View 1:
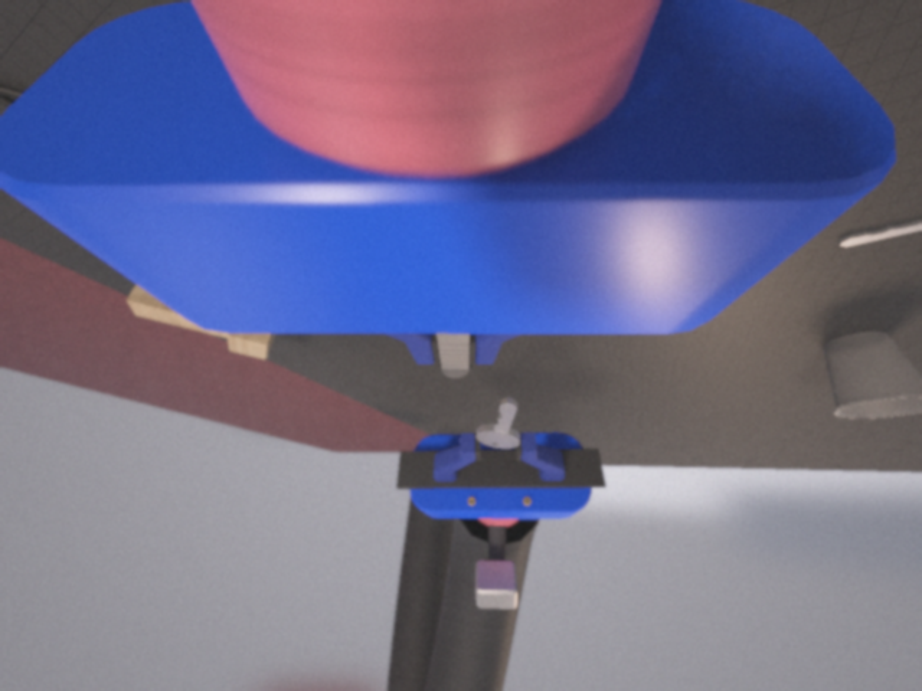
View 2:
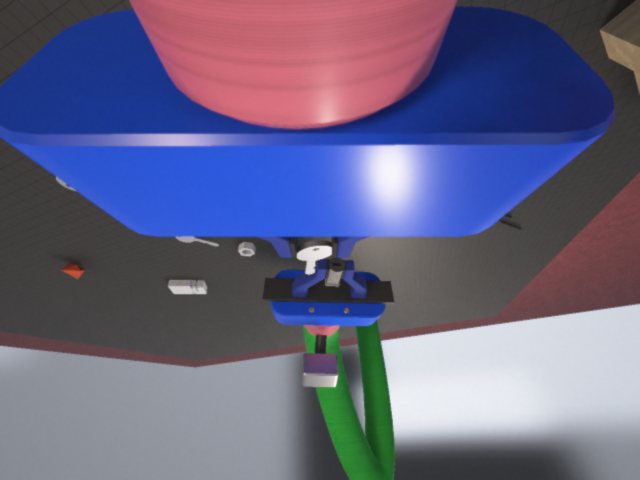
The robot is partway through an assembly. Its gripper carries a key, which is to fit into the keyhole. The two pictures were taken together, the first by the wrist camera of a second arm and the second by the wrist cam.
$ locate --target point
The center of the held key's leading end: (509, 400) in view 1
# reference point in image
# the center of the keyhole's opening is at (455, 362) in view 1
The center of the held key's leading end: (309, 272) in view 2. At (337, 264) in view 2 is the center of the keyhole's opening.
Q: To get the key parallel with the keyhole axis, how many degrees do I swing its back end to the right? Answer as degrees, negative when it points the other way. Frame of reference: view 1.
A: 1
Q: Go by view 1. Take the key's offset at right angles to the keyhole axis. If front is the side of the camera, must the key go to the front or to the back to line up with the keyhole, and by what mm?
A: To the back, 9 mm.
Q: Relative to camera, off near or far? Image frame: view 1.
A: Near
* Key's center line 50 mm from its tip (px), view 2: (316, 243)
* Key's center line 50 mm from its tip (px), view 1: (495, 443)
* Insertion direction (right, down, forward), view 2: [-0.07, 0.56, 0.83]
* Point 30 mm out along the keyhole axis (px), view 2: (342, 243)
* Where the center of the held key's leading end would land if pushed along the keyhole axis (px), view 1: (512, 392)
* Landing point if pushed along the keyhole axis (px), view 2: (309, 278)
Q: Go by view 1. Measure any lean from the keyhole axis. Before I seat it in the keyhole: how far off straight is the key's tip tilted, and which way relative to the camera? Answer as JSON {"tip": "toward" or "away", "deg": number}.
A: {"tip": "away", "deg": 9}
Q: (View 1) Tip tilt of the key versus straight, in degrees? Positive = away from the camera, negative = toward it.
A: +9°
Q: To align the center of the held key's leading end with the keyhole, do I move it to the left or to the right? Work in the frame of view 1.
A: Left
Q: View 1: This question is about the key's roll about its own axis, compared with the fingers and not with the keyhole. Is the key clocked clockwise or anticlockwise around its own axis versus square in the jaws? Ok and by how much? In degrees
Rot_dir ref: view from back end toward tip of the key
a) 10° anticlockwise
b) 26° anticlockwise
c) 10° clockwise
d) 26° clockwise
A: a
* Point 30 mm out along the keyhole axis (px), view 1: (457, 388)
